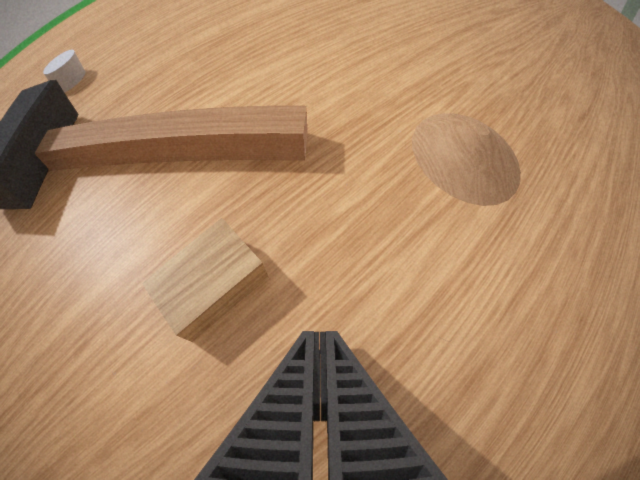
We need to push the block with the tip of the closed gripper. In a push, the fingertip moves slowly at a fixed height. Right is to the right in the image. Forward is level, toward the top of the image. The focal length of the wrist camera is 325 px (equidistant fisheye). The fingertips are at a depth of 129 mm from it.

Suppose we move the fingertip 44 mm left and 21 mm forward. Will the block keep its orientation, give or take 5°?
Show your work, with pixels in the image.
The push goes from [319, 341] to [221, 291].
In the image, it goes mostly left.
The center of mass is at [205, 280].
The push's line passes through the center of mass.
Pushing left, through the center of mass, slides it with almost no turn.
Answer: Yes.
